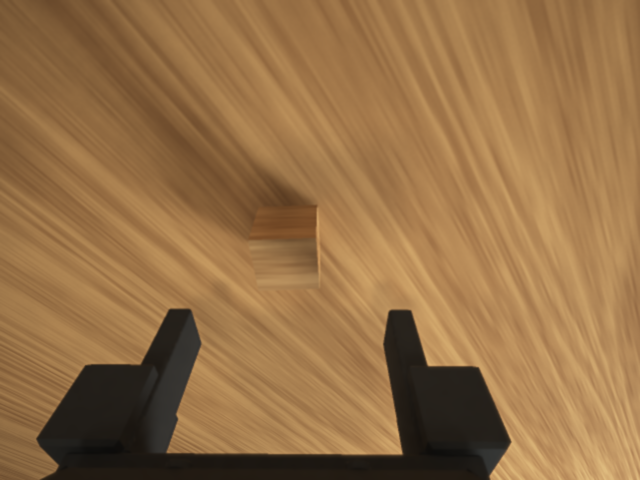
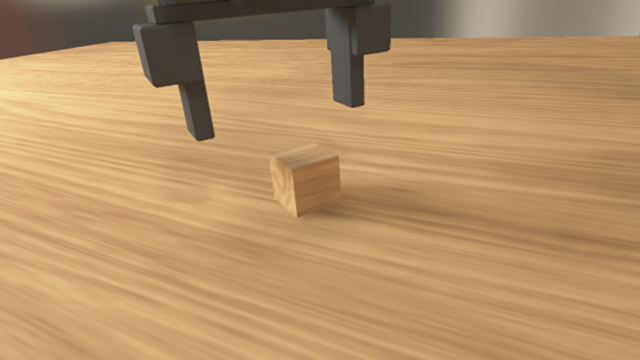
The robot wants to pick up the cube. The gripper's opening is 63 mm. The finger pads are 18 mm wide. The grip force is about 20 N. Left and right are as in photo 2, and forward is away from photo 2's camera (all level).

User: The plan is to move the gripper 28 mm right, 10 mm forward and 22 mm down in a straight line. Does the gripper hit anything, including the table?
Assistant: Yes
